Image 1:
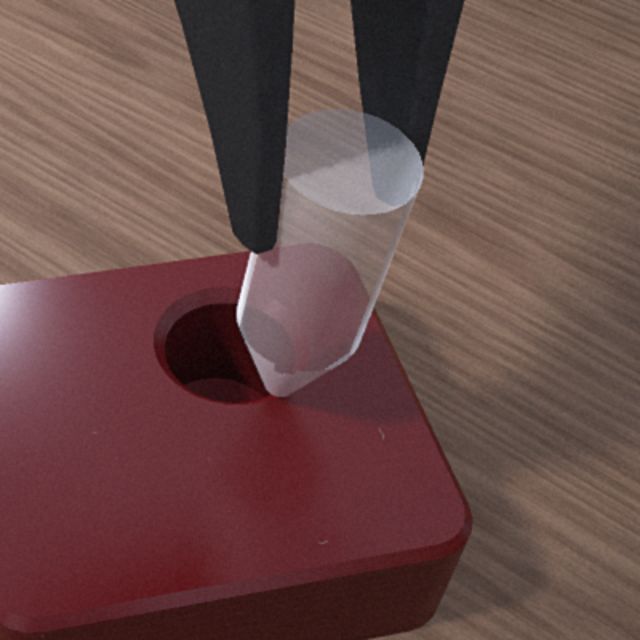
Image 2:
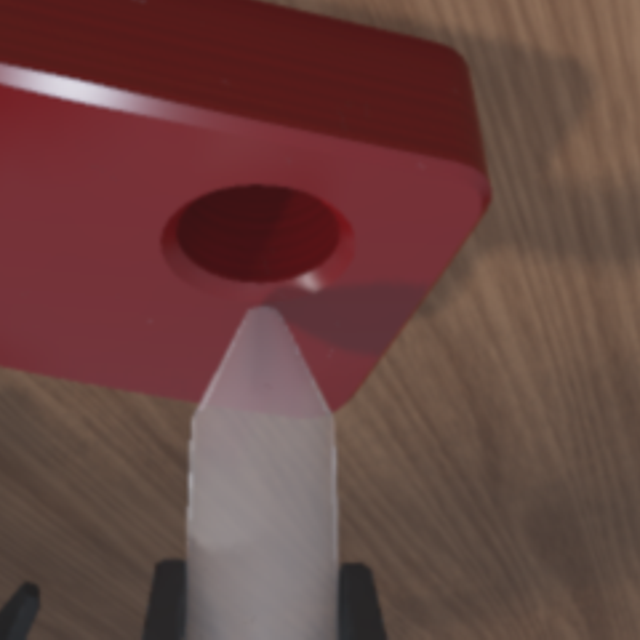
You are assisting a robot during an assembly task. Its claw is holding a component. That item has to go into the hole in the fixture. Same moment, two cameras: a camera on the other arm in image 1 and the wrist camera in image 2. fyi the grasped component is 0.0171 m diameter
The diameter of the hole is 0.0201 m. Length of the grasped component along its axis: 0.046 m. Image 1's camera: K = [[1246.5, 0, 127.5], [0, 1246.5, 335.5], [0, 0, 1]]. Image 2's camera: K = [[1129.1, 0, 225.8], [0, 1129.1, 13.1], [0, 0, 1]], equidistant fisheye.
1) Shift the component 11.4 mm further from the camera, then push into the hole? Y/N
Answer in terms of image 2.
No. That move goes the wrong way. Swing the component's back end 5° nearer to the camera, pivoting on its tip. Shift the component 11.4 mm nearer to the camera. Then slide it straight in.
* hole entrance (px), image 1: (231, 343)
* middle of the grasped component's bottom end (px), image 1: (279, 384)
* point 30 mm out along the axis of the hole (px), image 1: (253, 195)
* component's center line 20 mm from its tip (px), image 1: (306, 298)
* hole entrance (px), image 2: (258, 247)
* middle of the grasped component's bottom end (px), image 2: (263, 314)
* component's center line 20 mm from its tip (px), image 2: (263, 459)
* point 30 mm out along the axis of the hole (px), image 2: (255, 470)
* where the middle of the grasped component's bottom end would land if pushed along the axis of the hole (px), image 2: (263, 301)
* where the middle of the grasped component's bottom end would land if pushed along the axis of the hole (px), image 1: (277, 394)
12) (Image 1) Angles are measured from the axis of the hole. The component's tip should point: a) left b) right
b
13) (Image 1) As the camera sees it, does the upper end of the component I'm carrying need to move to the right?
No
